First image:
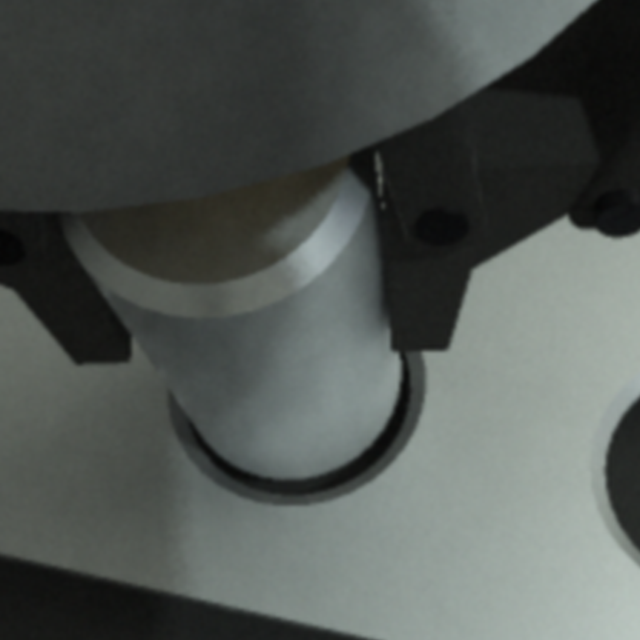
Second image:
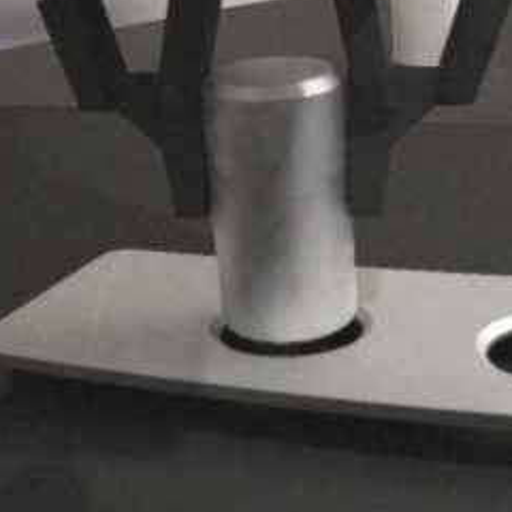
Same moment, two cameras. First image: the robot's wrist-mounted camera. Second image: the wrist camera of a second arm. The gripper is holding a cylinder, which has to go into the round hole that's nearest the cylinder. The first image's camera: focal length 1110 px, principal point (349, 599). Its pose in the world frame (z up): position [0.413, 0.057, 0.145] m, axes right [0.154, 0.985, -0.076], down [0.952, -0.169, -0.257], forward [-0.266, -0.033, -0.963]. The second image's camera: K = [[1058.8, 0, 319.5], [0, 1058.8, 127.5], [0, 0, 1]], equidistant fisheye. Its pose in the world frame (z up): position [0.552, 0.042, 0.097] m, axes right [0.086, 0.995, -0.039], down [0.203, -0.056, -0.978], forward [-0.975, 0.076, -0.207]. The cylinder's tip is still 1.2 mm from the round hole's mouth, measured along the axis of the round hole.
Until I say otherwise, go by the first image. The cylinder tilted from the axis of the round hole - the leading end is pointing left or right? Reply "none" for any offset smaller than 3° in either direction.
none

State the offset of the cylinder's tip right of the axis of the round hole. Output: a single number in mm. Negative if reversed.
0

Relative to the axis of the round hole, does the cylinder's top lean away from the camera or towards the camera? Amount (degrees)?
5° towards

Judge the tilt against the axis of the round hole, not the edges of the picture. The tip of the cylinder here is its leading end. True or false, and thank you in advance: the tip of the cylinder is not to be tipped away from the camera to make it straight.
True
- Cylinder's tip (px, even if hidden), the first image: (293, 380)
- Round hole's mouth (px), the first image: (295, 383)
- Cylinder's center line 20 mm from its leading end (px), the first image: (269, 316)
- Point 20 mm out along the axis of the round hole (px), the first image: (274, 306)
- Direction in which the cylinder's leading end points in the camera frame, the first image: [0.09, 0.17, 0.98]
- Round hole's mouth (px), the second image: (291, 323)
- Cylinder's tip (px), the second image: (290, 318)
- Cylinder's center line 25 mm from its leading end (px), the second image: (281, 207)
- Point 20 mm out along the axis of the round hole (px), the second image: (286, 232)
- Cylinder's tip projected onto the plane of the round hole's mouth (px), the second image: (290, 323)
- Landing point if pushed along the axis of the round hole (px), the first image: (294, 384)

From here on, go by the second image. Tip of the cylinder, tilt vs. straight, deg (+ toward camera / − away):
-5°
